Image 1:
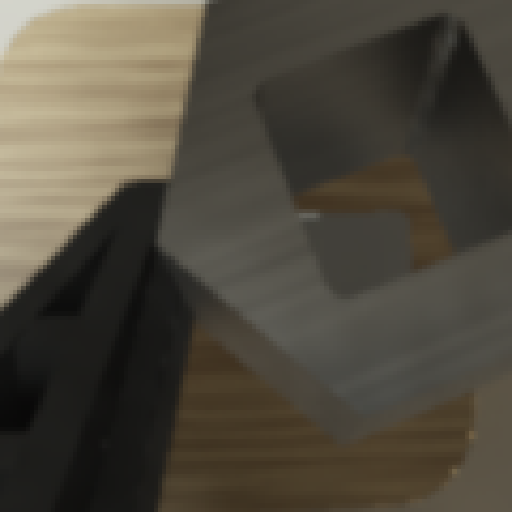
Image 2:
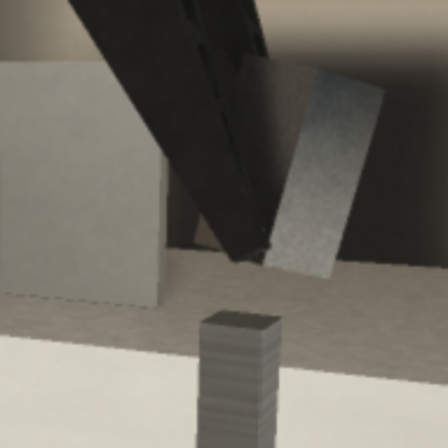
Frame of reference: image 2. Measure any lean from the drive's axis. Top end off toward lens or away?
away
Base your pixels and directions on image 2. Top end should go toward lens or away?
toward
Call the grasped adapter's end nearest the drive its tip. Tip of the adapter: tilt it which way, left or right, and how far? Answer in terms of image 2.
13° to the right
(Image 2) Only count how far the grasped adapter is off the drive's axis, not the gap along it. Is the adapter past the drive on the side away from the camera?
No
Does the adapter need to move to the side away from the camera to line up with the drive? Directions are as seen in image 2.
Yes
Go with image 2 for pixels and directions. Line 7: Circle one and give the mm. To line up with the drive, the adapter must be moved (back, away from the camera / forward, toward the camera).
Back, away from the camera, 0.9 mm
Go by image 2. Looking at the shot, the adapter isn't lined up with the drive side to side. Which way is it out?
Right
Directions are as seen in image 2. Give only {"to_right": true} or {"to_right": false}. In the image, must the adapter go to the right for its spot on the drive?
{"to_right": false}
